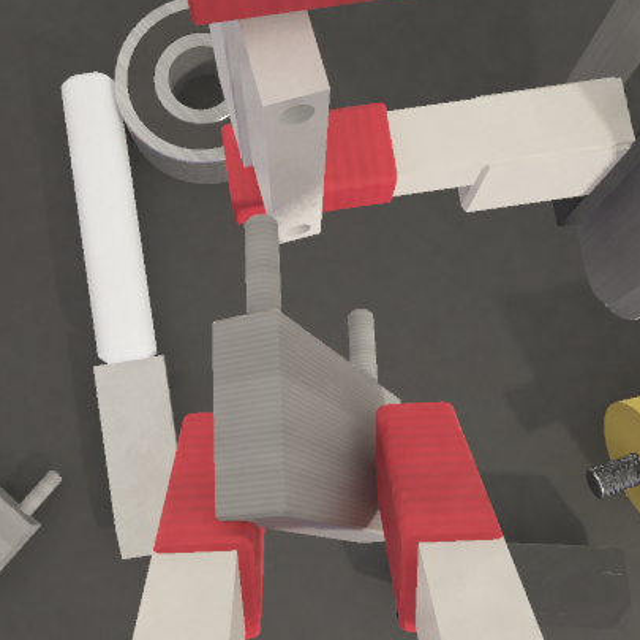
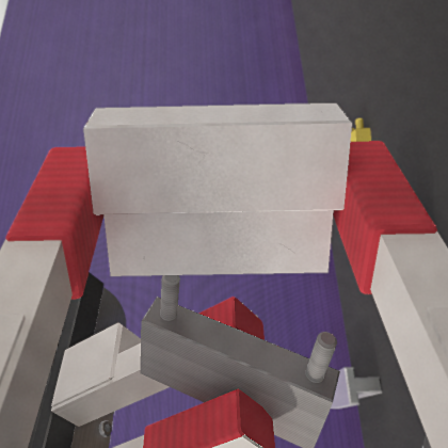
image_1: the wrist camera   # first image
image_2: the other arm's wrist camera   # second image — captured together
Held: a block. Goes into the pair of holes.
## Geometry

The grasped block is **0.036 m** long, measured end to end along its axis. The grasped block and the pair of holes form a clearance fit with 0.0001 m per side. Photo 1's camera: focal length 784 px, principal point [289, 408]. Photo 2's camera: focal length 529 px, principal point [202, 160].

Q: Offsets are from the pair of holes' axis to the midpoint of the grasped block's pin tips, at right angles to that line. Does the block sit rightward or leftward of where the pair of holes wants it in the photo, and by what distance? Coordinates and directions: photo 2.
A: Rightward, 5.7 mm
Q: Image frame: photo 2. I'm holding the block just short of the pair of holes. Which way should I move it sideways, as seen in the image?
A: Left.
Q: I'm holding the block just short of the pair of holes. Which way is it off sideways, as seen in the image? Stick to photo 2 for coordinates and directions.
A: Right.
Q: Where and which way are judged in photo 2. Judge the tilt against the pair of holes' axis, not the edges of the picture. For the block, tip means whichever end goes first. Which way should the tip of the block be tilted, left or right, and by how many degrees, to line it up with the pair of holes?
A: Left, 7 degrees
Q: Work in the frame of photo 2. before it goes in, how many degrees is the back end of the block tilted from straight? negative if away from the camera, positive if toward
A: -12°
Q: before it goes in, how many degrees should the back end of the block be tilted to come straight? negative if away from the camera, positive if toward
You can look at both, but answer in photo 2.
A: +12°
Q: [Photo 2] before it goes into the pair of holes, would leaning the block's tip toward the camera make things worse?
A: yes
